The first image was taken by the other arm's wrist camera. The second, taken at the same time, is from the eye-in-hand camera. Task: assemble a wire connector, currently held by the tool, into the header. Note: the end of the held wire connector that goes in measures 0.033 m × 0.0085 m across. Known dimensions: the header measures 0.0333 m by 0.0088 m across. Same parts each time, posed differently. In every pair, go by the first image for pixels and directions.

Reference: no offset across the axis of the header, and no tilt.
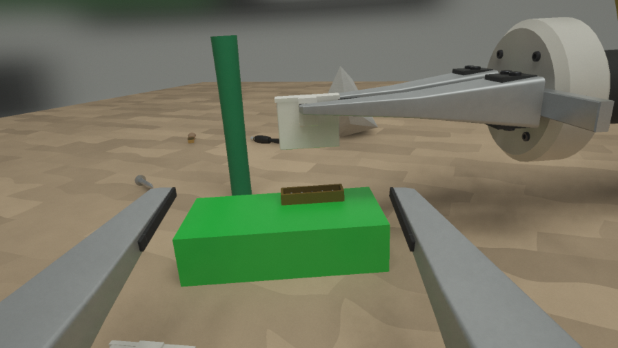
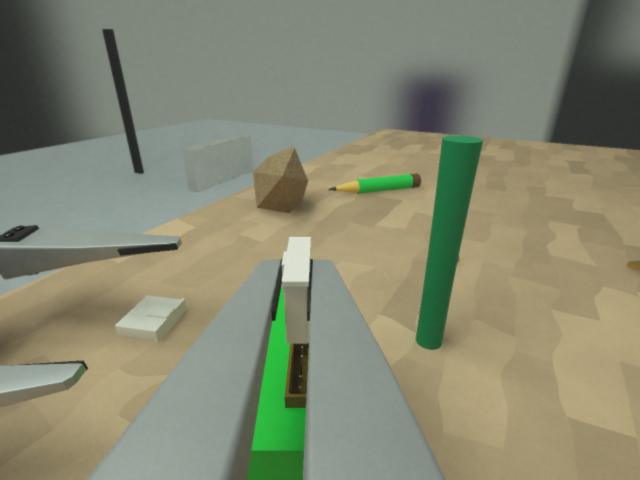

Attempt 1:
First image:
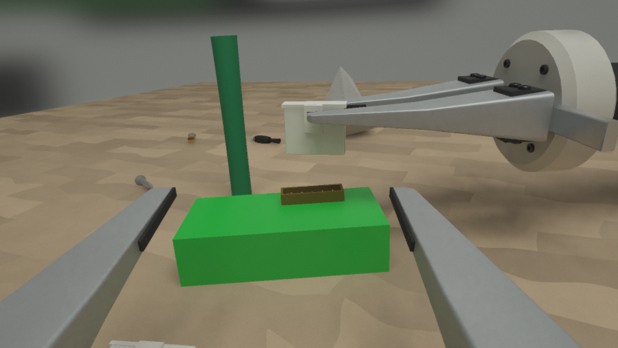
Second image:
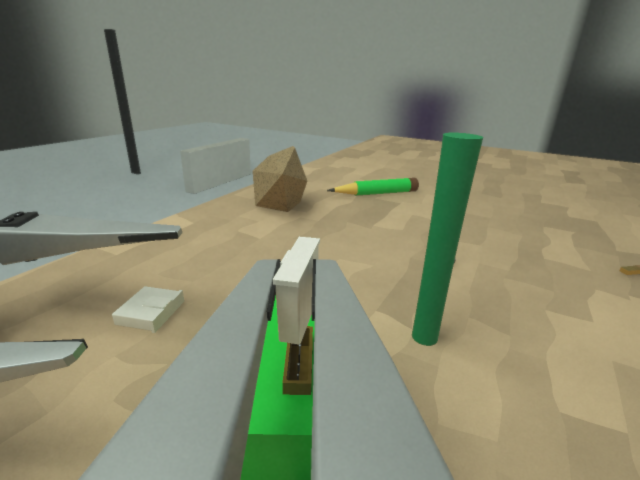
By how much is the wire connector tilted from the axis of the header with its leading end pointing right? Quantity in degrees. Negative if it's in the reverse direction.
-1.1

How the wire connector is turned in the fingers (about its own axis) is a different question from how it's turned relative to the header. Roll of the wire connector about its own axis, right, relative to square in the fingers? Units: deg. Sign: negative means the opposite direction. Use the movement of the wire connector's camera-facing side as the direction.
-12.1

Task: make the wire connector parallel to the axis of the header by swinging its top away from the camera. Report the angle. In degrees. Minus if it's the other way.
1.7

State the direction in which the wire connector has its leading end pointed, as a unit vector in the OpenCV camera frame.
[0.03, 0.94, 0.34]

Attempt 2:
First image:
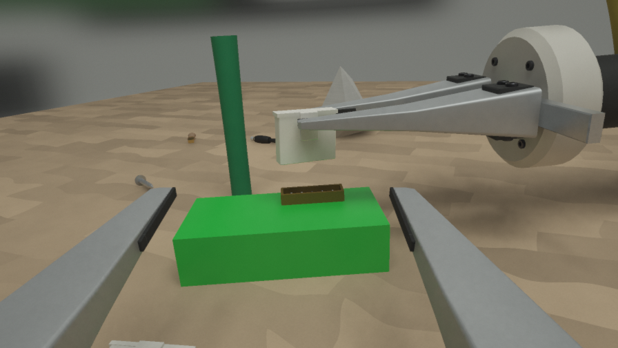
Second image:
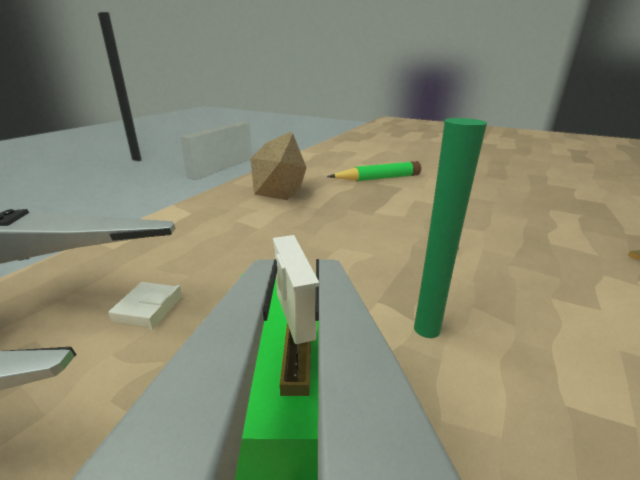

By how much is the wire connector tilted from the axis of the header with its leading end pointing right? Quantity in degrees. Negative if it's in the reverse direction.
-2.3

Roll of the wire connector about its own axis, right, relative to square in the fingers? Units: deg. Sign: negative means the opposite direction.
18.0

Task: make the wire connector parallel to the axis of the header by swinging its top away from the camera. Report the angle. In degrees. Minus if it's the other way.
-0.7

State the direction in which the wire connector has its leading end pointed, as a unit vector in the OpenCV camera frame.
[0.01, 0.95, 0.30]

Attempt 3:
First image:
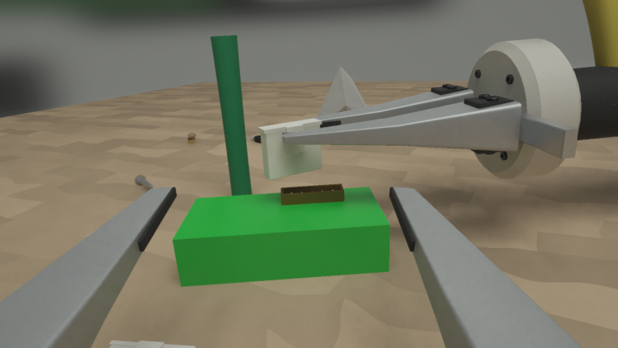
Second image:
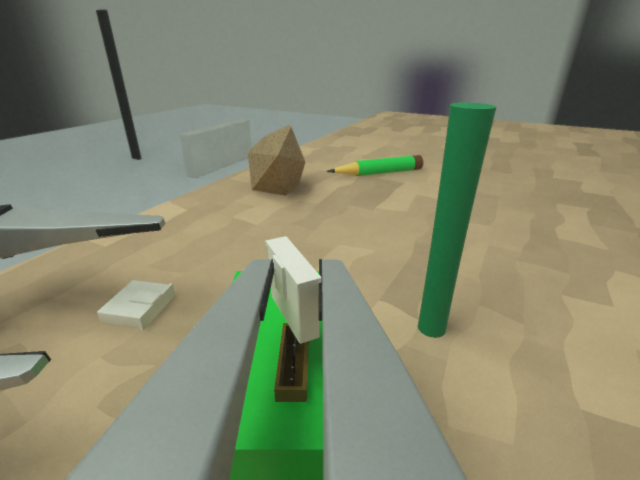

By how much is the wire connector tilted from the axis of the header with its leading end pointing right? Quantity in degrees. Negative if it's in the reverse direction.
0.0

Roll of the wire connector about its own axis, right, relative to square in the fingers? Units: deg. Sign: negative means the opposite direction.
25.3

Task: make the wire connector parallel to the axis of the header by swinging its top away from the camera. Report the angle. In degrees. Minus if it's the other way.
0.4

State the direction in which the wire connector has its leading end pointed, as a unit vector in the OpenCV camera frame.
[0.05, 0.95, 0.32]

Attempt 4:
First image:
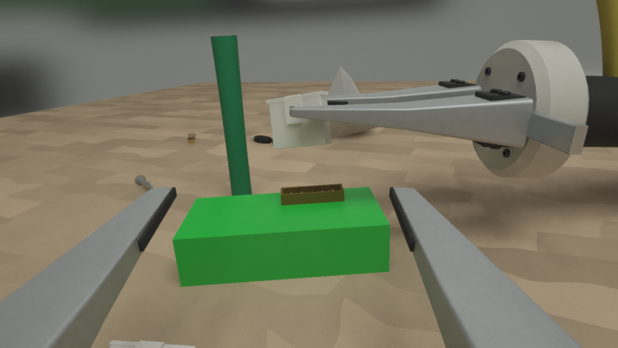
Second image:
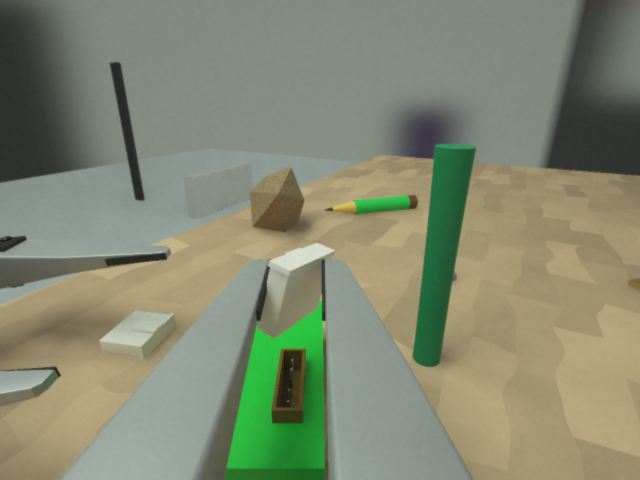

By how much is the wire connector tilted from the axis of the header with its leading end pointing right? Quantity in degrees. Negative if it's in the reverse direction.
3.1

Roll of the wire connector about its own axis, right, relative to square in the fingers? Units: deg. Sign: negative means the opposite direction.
-29.2

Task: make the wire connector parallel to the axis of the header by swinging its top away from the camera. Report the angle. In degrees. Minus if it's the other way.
-13.6

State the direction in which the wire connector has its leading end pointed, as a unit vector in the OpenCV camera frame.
[0.11, 0.99, 0.08]

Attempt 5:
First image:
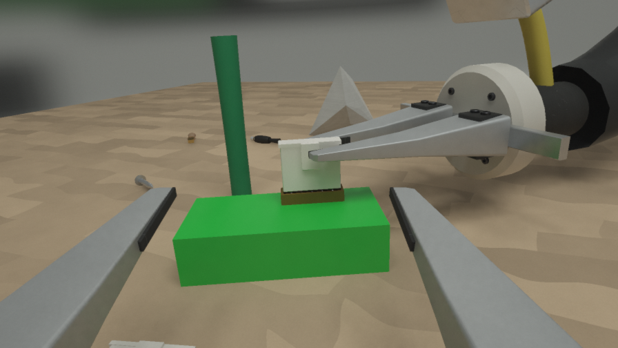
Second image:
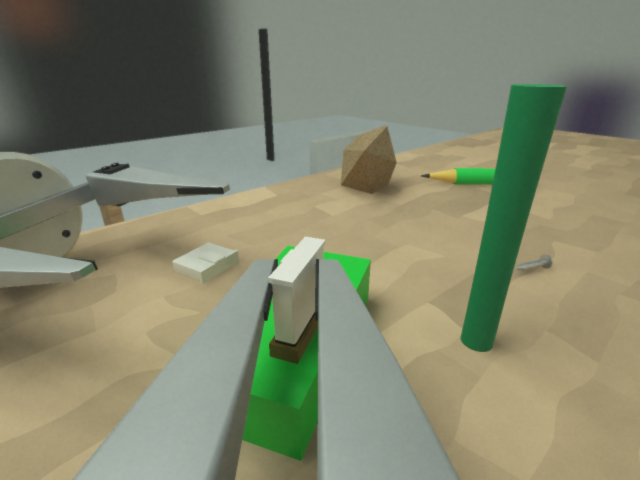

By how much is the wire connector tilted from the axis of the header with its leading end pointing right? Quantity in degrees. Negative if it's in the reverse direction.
0.0

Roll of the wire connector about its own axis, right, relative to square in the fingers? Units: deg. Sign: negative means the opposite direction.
-19.4

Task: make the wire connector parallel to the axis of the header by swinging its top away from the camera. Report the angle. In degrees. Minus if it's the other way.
0.0

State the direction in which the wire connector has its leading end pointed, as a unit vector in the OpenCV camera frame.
[0.05, 0.95, 0.31]
